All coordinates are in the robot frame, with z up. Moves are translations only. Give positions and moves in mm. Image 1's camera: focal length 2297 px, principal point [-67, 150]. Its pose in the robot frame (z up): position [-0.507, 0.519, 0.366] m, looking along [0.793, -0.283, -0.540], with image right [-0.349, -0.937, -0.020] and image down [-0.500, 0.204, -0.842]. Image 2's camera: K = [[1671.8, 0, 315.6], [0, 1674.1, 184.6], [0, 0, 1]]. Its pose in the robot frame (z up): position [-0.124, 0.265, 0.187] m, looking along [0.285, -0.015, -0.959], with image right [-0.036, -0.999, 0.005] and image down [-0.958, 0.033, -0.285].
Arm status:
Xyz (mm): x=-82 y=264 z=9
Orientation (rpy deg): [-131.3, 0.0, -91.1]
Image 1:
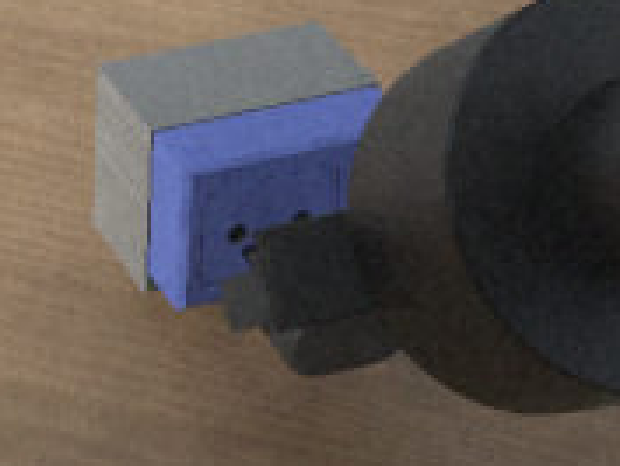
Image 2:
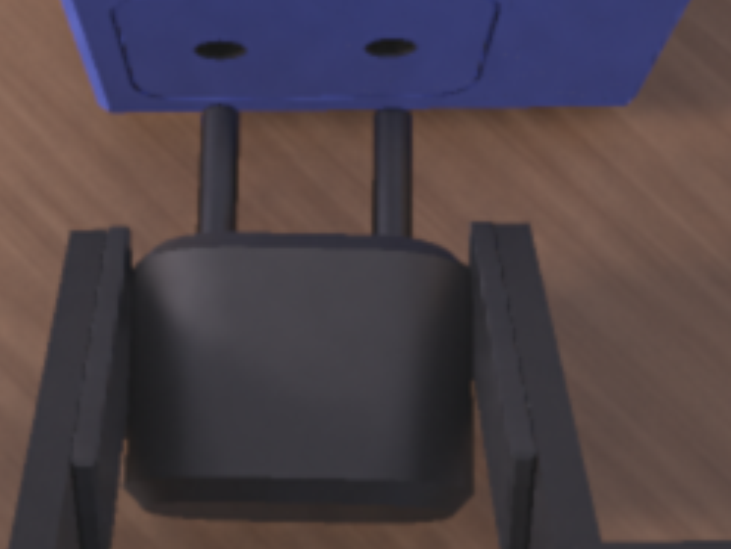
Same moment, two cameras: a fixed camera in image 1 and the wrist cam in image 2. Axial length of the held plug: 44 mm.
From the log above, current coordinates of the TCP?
x=-82 y=264 z=9

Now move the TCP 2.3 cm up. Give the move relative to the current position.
x=0 y=0 z=23
